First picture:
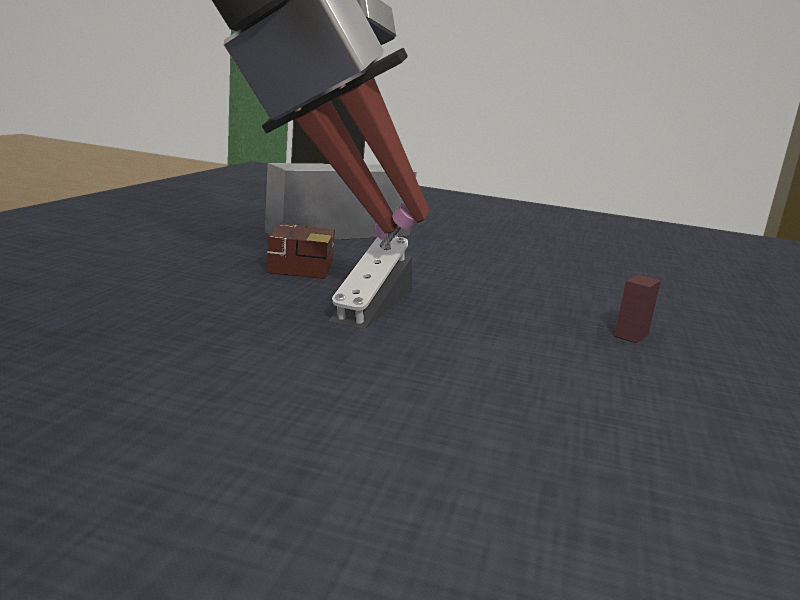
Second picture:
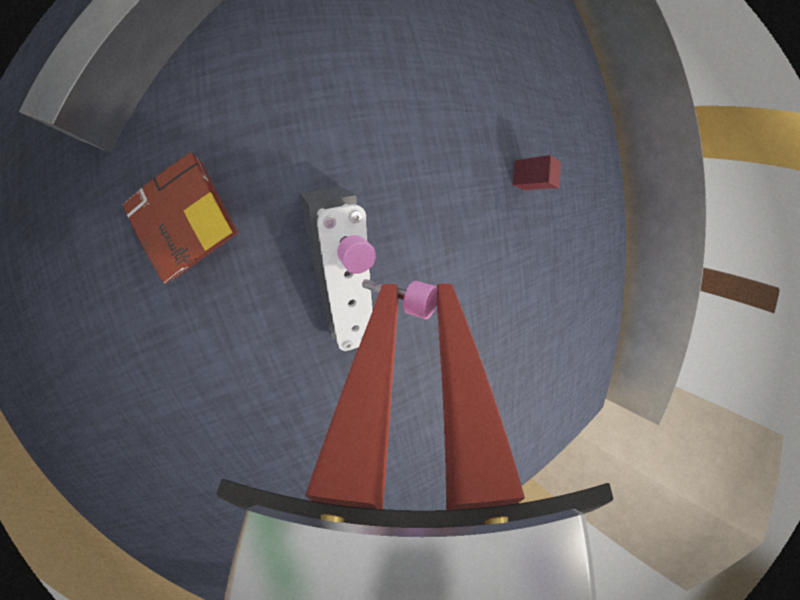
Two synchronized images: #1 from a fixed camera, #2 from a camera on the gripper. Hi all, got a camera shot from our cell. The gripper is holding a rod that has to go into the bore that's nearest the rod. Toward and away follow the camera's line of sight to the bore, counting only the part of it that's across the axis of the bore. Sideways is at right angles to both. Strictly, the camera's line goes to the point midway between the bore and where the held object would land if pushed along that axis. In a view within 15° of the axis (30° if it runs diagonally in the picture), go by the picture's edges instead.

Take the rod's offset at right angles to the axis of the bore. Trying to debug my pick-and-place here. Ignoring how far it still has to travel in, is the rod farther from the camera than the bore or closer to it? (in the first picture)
Closer

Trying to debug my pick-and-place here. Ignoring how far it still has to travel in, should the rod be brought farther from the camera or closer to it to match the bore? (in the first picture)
Farther

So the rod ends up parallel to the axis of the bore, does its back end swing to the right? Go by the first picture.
No

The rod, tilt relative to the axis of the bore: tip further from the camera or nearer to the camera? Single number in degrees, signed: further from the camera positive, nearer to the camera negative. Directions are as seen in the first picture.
12

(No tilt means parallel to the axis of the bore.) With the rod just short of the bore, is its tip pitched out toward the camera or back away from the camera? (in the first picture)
Back away from the camera

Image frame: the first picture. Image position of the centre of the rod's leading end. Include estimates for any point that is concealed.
(382, 247)

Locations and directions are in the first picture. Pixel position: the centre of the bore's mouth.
(377, 261)

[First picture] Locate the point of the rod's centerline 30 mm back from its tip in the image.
(404, 218)

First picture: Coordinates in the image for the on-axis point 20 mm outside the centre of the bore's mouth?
(376, 237)

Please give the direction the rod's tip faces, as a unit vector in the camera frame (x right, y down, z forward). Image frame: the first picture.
[-0.51, 0.60, 0.62]

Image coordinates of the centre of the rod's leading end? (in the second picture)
(363, 283)

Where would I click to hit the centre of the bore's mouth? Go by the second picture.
(348, 274)

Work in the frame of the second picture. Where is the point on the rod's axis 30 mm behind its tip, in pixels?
(416, 298)

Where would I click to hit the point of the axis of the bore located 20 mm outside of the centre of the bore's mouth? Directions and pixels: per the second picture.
(361, 293)

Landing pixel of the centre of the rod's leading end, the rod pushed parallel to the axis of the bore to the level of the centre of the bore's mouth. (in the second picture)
(355, 272)

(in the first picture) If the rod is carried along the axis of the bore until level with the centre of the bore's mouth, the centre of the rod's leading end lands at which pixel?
(382, 262)
